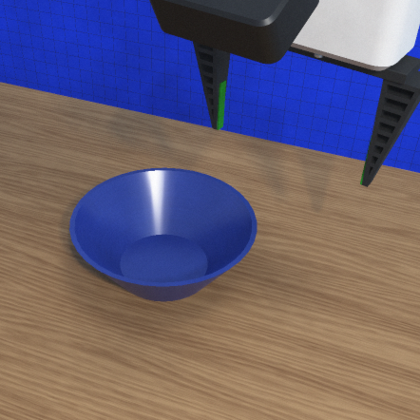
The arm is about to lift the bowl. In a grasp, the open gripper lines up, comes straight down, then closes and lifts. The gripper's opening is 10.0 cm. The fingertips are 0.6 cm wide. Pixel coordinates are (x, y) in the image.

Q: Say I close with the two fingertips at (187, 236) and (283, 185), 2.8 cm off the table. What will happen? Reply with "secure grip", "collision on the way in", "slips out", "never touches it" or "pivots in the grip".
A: pivots in the grip
